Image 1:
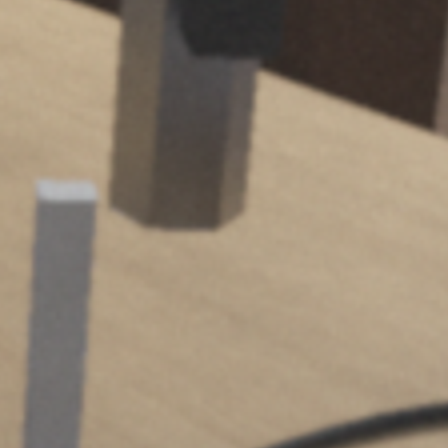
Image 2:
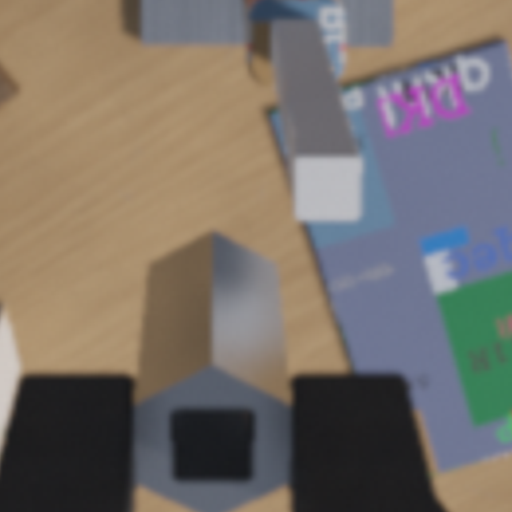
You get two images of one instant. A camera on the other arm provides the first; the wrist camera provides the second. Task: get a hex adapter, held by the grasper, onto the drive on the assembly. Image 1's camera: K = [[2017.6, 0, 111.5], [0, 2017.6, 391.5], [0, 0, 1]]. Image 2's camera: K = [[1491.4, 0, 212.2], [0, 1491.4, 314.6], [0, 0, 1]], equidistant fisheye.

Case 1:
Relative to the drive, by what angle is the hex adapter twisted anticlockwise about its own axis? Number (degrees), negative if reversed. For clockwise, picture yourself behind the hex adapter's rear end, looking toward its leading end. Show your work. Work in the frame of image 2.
Across its leading end, its midline runs from (148, 296) to (276, 296)
Matched to the drive, that would run from (148, 296) to (276, 296)
So it's rolled about 0°
Answer: 0
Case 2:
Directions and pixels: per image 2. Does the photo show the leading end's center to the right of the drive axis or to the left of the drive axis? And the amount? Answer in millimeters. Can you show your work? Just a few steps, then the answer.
Leading end at (212, 296), drive at (327, 188)
Gap along the axis ≈ 1.7 mm
Pushed straight on, it lands at (212, 290)
Its miss has a component of 124.5 px to the left
Scale that way ≈ 10.27 px/mm
Offset = 124.5 / 10.27 = 12.1 mm
Answer: Left, 12.1 mm
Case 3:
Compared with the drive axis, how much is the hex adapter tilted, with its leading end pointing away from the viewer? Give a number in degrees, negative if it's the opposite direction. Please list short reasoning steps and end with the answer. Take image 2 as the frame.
If it were straight, the hex adapter would be seen about 24° from end-on
It's seen about 24° from end-on
Its rear end leans 24 - 24 = 0°
Answer: 0
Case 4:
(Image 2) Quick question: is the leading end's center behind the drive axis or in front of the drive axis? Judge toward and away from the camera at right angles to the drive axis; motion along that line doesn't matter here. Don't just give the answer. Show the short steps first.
Image 2: leading end at (212, 296), drive at (327, 188)
Image 1: leading end at (175, 212), drive at (66, 190)
Let g be the gap along the axis, d the offset away from image 2's camera, and s the offset to the right in image 2
s ≈ -12.1 mm
In image 2 it looks 7.9 mm out along the axis: 0.34 g + 0.93 d + 0.12 s = 7.9
In image 1 it looks -1.6 mm out along the axis: 0.95 g + 0.06 d + 0.3 s = -1.6
Solving: g = 1.5 mm, d = 9.5 mm
Answer: Behind
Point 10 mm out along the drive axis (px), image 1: (72, 101)
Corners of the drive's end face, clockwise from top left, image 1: (36, 180), (93, 182), (97, 201), (38, 198)
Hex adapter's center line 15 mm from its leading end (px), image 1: (187, 71)
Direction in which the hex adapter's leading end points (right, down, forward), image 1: [-0.07, 0.91, 0.40]
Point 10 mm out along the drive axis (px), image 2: (335, 226)
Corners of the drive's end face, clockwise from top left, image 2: (295, 157), (361, 157), (359, 219), (294, 219)
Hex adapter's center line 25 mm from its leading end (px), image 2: (212, 418)
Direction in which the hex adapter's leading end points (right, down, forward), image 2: [0.00, -0.41, 0.91]
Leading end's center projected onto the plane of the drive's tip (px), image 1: (174, 228)
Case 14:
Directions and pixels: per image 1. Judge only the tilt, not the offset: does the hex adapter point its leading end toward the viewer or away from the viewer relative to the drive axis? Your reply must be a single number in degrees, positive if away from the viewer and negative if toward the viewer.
0
